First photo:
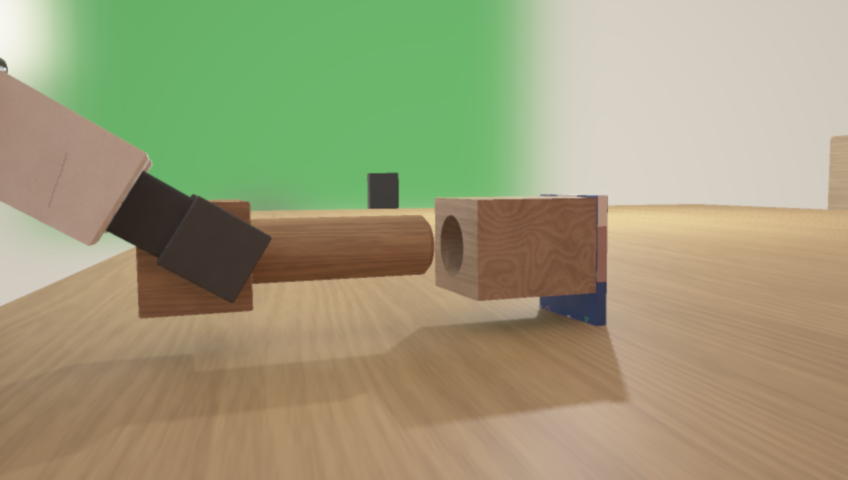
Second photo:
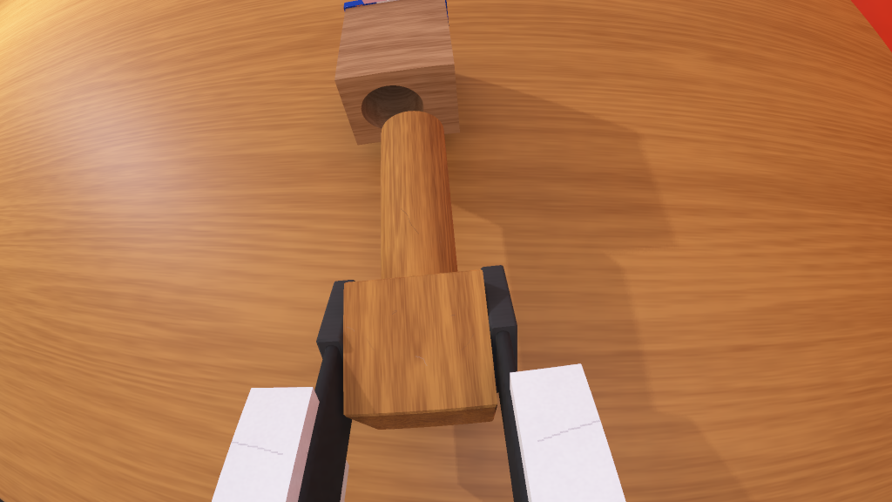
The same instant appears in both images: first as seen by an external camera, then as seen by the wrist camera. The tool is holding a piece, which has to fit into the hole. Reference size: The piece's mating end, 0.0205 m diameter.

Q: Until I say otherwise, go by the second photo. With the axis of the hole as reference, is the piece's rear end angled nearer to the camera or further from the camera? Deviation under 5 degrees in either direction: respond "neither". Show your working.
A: If it were straight, the piece would be seen about 47° from end-on
It's seen about 47° from end-on
Its rear end leans 47 - 47 = 0°
Answer: neither

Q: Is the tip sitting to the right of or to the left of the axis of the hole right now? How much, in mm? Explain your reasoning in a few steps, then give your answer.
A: Tip at x=412, y=128, hole at x=392, y=108
Gap along the axis ≈ 12.3 mm
Pushed straight in, it lands at x=411, y=103
Its miss has a component of 19.1 px to the right
Scale that way ≈ 2.87 px/mm
Offset = 19.1 / 2.87 = 6.7 mm
Answer: 6.7 mm right

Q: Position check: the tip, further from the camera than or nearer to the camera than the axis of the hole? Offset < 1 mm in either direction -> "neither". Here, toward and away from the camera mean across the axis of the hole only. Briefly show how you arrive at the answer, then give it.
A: The second photo: tip at x=412, y=128, hole at x=392, y=108
The first photo: tip at x=425, y=244, hole at x=451, y=245
Let g be the gap along the axis, d the offset away from the second photo's camera, and s the offset to the right in the second photo
s ≈ 6.7 mm
In the second photo it looks 6.7 mm out along the axis: 0.7 g + 0.72 d - 0.02 s = 6.7
In the first photo it looks -0.8 mm across the axis (down is positive): 0.97 d + 0.23 s = -0.8
Solving: g = 12.2 mm, d = -2.4 mm
Answer: nearer

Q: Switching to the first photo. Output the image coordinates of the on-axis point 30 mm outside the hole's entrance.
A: x=370, y=249

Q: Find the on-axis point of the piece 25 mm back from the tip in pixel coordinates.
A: x=355, y=247

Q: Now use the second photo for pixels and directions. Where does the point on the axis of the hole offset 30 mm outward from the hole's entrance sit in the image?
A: x=392, y=175

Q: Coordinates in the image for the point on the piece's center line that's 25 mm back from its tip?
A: x=415, y=189

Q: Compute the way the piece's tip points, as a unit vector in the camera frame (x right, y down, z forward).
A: [-0.07, -0.88, 0.46]

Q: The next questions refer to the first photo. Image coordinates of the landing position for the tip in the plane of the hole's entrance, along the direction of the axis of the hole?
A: x=458, y=243

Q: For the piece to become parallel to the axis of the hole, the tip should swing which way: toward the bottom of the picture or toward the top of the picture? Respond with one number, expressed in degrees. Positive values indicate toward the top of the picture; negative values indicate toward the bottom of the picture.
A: 0

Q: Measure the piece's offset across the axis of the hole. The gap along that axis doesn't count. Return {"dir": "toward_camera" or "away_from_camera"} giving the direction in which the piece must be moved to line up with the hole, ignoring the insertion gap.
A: {"dir": "away_from_camera"}

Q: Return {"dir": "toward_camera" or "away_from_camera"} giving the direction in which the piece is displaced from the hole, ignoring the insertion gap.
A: {"dir": "toward_camera"}
